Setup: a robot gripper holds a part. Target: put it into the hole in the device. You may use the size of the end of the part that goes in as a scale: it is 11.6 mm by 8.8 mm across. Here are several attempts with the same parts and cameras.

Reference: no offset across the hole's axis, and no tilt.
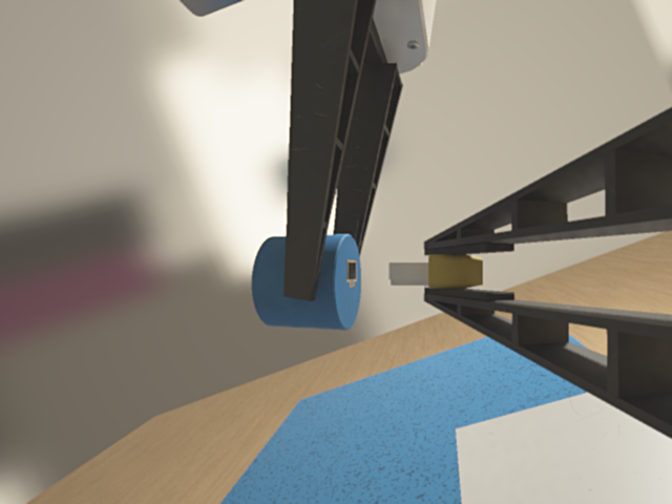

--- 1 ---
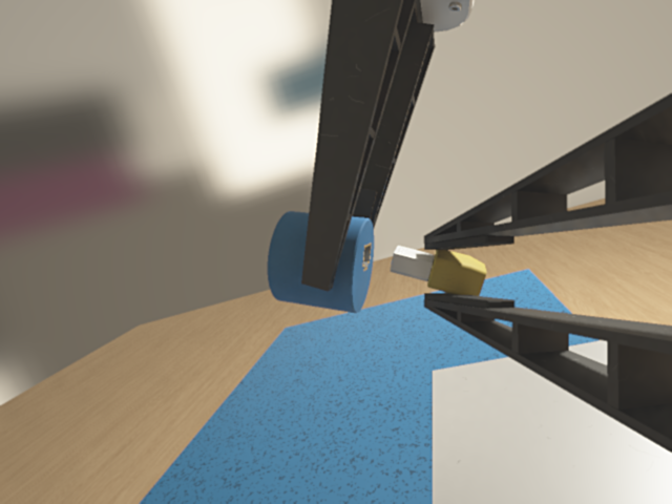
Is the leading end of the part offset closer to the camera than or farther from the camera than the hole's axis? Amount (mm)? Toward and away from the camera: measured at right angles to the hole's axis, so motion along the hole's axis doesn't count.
closer, 3 mm

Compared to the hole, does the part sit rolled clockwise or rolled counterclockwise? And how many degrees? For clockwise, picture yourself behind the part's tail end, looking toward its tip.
counterclockwise, 8°

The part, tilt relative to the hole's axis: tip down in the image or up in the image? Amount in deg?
up, 8°

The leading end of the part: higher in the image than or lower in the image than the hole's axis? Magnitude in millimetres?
0 mm

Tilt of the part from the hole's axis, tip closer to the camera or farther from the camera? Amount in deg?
closer, 3°

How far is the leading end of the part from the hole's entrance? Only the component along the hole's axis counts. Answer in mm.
11 mm

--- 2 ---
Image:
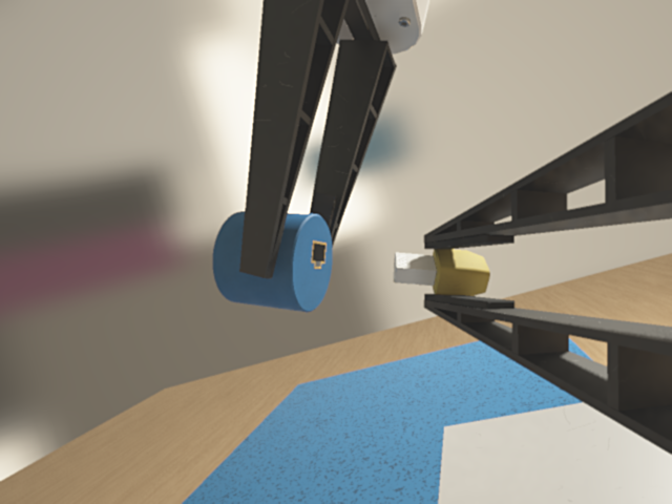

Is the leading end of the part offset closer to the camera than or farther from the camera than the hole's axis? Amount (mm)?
farther, 6 mm

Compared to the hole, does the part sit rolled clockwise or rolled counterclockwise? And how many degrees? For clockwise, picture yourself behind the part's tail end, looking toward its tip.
counterclockwise, 30°

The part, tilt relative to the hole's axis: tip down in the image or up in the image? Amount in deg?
0°

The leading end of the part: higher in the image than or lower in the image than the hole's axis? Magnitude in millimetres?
lower, 3 mm

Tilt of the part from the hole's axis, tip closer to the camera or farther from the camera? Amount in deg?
closer, 17°

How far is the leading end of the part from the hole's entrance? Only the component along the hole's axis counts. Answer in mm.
30 mm

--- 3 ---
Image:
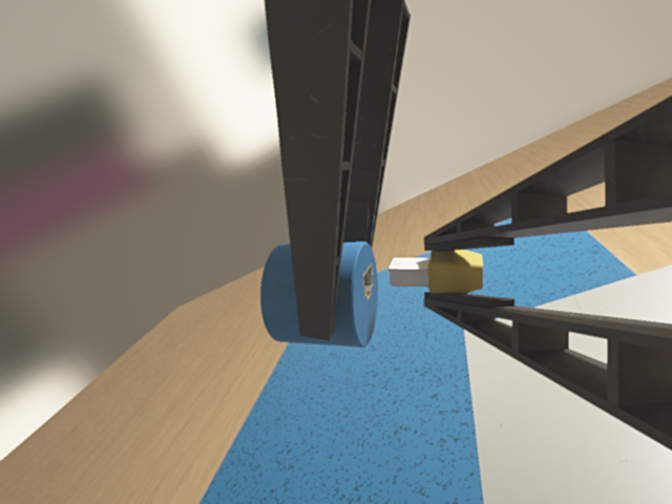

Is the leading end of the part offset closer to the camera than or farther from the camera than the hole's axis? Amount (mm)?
farther, 12 mm

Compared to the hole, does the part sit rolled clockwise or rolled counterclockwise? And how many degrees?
counterclockwise, 3°

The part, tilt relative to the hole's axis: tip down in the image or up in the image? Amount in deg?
0°

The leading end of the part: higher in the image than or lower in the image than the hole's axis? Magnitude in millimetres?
higher, 4 mm

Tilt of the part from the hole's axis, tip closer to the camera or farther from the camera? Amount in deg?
0°

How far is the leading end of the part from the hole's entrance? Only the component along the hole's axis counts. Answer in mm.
6 mm

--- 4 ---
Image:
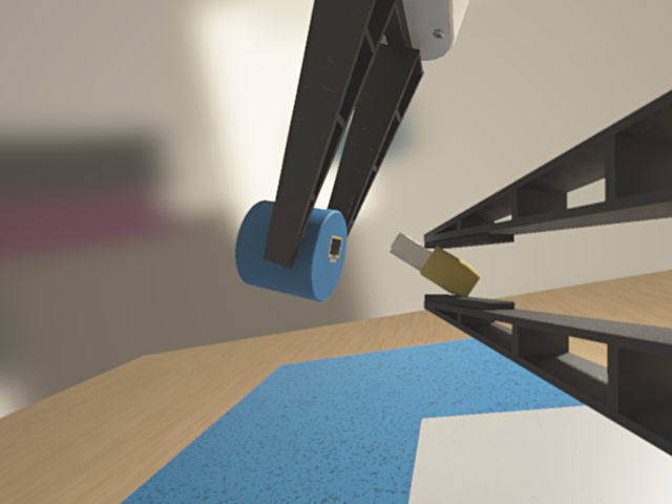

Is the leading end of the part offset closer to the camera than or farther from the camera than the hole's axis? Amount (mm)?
closer, 1 mm

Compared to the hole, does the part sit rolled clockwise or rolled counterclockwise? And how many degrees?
0°

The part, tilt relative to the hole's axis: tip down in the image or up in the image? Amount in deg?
up, 21°

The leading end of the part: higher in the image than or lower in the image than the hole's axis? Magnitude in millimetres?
higher, 7 mm

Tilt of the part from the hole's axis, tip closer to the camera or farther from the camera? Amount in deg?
farther, 2°

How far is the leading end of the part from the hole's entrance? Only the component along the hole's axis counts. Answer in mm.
26 mm

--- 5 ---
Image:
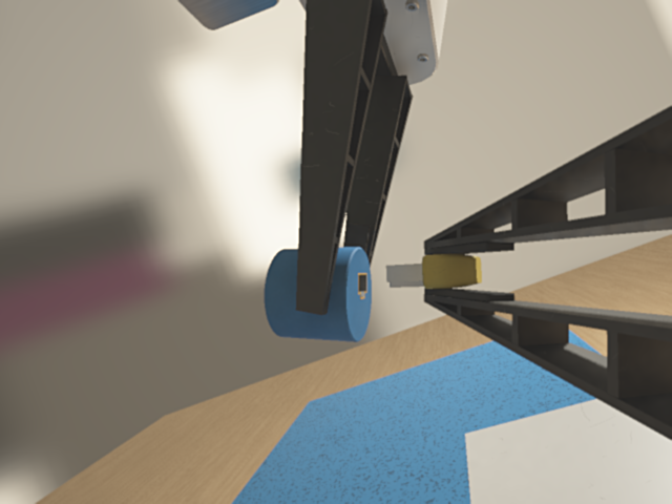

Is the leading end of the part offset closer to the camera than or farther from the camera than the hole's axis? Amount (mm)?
0 mm

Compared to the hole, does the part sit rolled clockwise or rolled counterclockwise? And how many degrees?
clockwise, 1°

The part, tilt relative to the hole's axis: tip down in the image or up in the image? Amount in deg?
down, 3°

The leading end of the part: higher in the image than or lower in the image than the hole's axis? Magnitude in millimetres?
higher, 4 mm

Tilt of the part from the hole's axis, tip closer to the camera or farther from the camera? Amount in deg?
farther, 8°

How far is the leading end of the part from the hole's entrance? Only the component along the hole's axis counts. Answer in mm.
12 mm

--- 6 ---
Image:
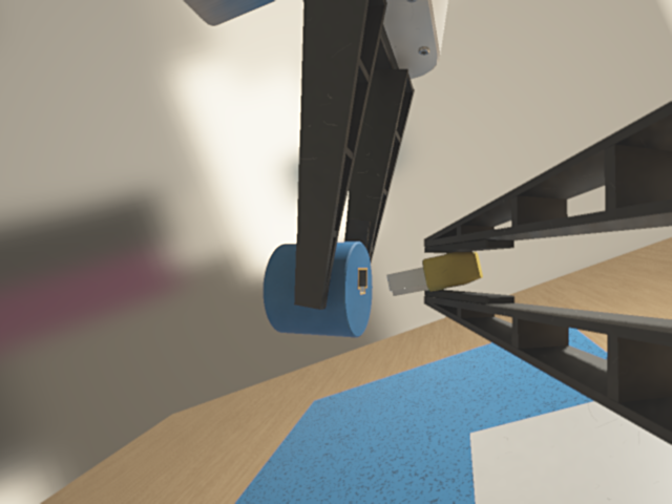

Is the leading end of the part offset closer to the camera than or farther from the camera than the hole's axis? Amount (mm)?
0 mm

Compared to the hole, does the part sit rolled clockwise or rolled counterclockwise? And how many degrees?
0°

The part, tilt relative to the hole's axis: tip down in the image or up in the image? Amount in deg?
down, 12°

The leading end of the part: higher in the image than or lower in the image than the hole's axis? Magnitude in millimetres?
lower, 2 mm

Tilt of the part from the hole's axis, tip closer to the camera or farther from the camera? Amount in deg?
farther, 4°

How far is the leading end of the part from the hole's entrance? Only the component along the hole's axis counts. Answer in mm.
12 mm

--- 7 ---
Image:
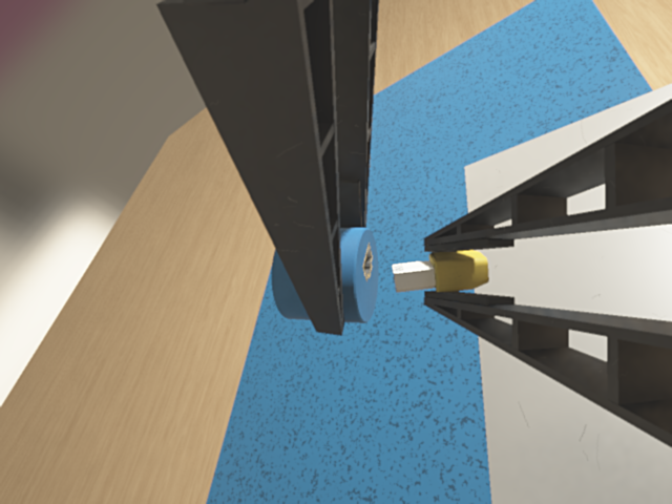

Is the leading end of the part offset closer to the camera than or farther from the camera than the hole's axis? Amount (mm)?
closer, 1 mm

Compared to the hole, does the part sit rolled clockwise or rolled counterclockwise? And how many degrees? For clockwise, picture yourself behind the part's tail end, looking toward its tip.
clockwise, 32°

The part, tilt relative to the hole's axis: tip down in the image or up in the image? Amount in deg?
down, 8°

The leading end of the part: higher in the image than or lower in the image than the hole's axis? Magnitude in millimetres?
lower, 6 mm

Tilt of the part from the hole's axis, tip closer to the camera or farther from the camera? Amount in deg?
closer, 11°

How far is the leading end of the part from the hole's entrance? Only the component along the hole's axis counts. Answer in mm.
11 mm
